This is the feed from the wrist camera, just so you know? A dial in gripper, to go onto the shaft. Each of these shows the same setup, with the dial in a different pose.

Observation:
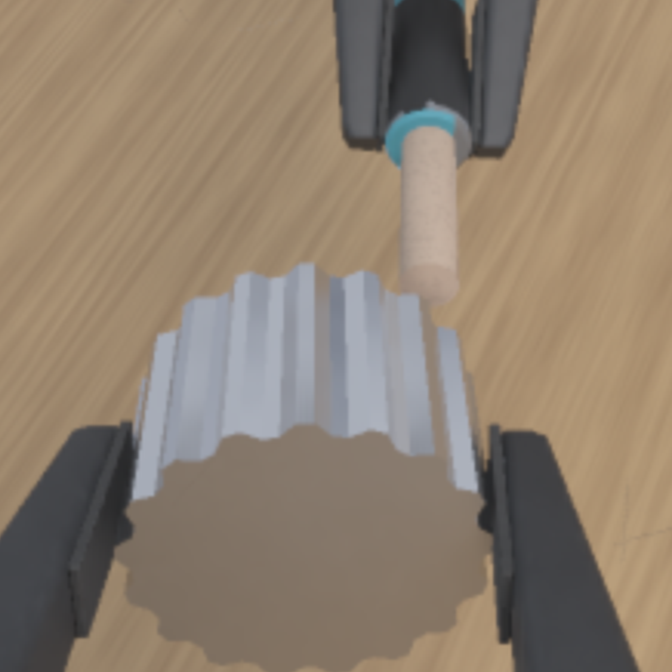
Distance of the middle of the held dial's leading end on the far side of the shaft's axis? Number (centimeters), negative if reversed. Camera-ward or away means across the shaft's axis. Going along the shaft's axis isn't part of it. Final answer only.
+0.27

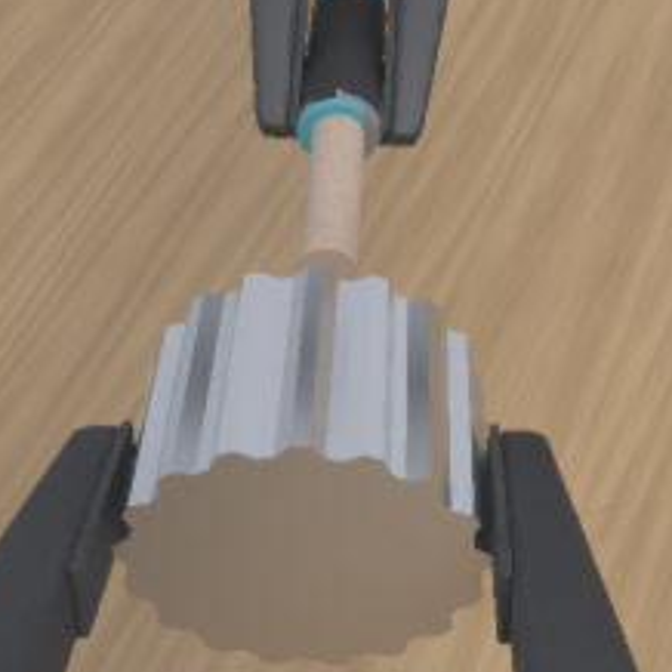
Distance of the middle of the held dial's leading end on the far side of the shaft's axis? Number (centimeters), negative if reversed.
0.00

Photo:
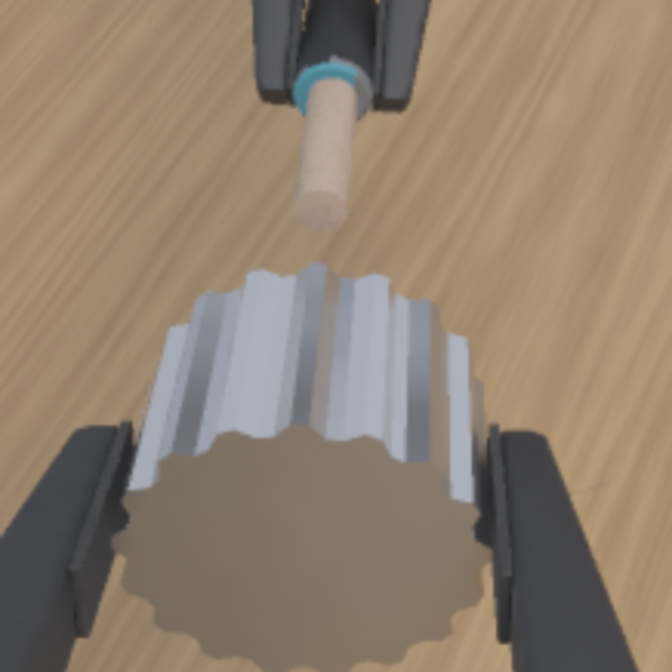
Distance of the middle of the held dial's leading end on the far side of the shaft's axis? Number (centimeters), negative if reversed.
-0.04

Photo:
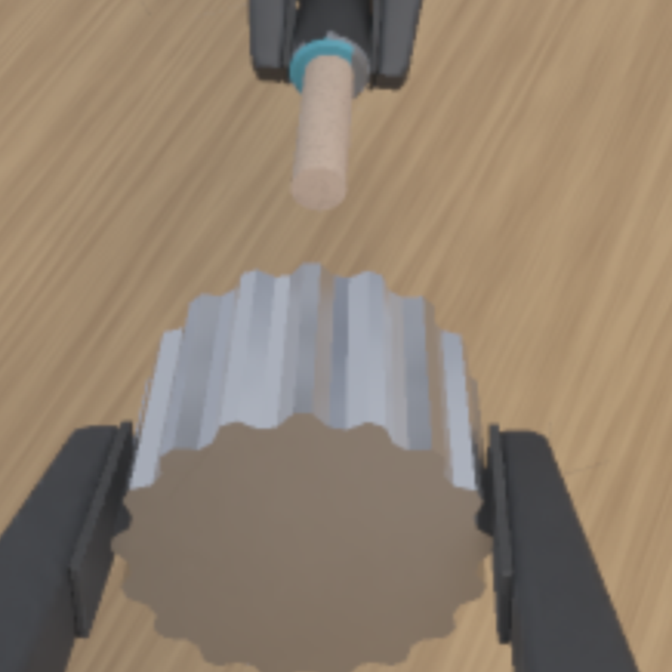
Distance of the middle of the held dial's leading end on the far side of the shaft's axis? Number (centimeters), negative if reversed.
+0.29

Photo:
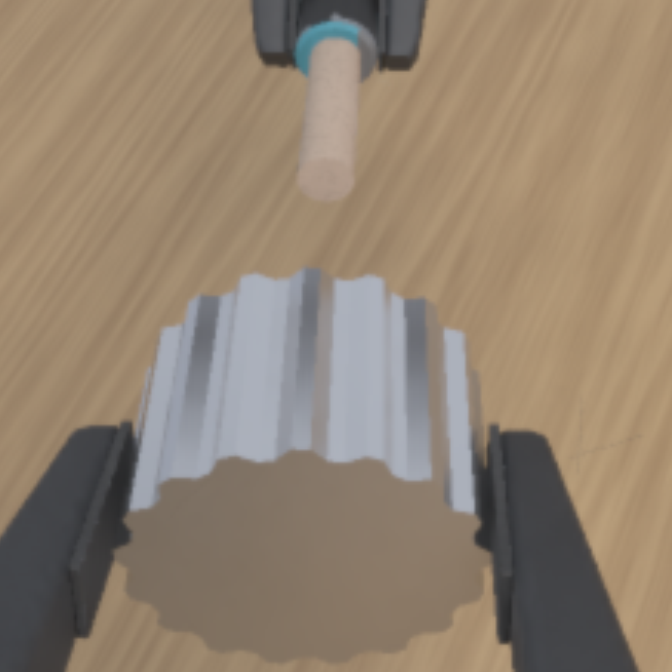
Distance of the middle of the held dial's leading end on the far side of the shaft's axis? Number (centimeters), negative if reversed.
+0.47

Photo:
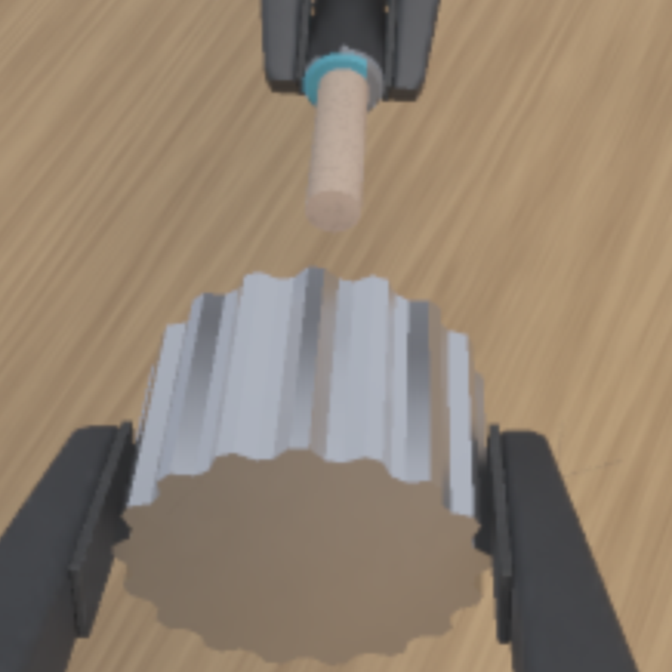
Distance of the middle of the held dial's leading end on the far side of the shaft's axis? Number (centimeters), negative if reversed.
0.00

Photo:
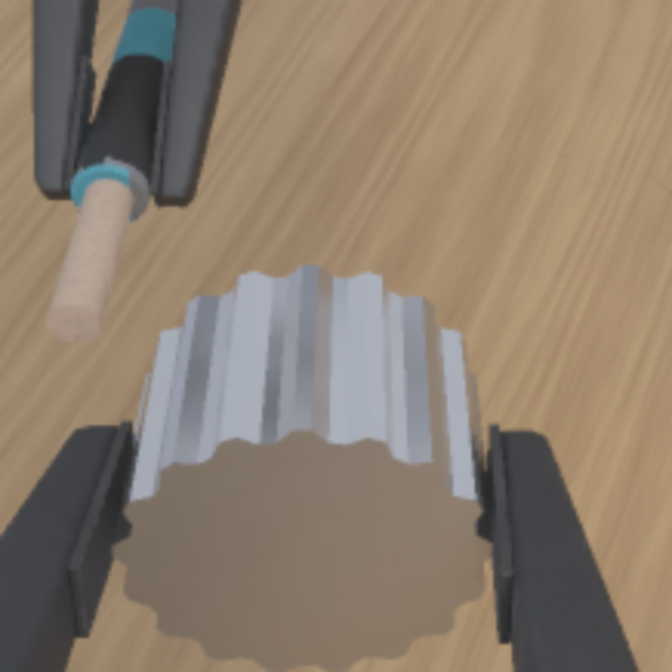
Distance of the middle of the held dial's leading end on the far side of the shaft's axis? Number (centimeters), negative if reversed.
-1.92

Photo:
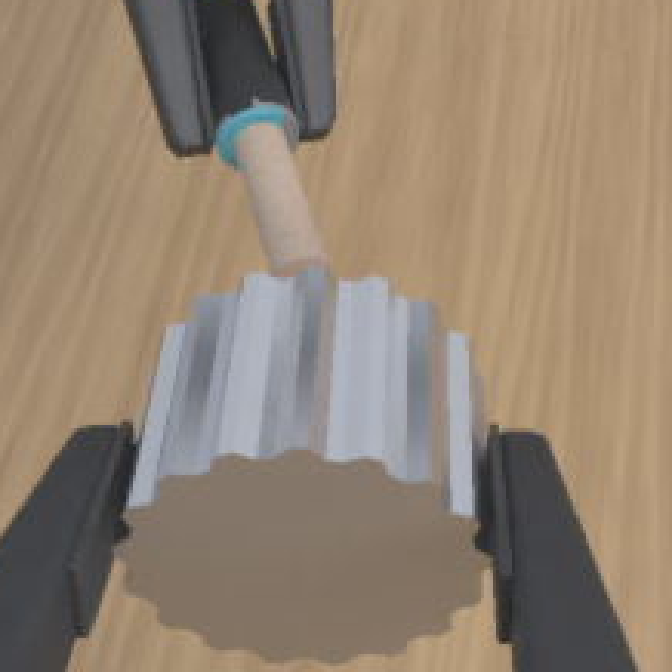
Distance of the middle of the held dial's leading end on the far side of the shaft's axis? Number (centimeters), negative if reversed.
-0.31
